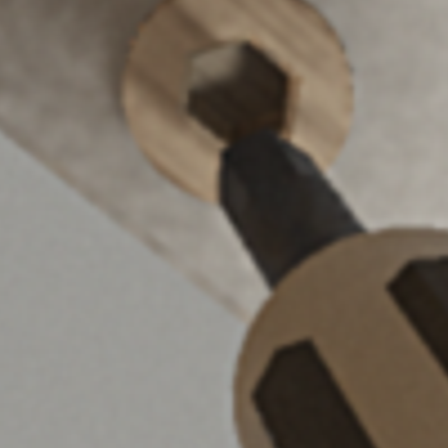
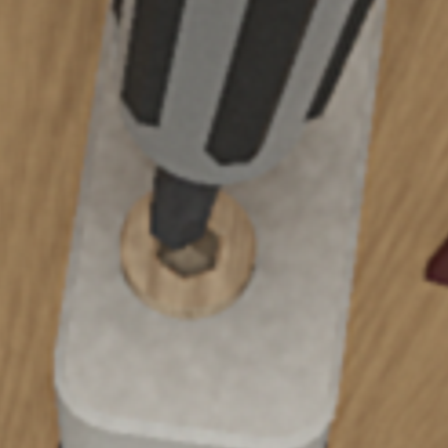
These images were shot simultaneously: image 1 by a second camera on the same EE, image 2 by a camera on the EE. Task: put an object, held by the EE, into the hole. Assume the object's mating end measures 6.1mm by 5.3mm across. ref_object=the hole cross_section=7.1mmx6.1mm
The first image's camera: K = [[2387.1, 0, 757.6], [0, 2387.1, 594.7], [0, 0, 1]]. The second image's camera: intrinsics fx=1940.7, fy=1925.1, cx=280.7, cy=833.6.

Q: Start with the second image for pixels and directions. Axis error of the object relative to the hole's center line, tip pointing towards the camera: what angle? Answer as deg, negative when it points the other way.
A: -10.1

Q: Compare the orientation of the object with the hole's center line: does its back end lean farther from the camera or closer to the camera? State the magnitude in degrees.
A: 10.1° closer

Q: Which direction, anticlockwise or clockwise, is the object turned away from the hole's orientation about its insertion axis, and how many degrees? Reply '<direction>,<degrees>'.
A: anticlockwise,5.5

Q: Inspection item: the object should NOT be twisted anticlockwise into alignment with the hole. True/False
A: True

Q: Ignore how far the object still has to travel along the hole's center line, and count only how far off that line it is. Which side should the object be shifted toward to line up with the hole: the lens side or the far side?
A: the far side

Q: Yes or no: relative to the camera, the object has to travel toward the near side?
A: No

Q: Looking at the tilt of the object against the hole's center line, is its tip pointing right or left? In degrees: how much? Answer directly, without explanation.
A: 4.2° left

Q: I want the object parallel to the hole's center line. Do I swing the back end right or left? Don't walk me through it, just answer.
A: Left

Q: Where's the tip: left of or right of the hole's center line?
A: Left

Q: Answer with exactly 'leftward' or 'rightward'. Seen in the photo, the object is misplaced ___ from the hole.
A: leftward
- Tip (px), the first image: (262, 175)
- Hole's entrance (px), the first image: (239, 97)
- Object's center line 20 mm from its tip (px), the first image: (333, 283)
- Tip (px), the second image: (176, 221)
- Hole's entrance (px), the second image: (188, 244)
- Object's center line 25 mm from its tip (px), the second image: (201, 131)
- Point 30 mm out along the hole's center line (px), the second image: (197, 83)
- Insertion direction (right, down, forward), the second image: [-0.07, 0.17, 0.98]
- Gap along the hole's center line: 9.7 mm
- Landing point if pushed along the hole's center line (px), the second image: (174, 266)
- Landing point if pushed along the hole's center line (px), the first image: (262, 138)
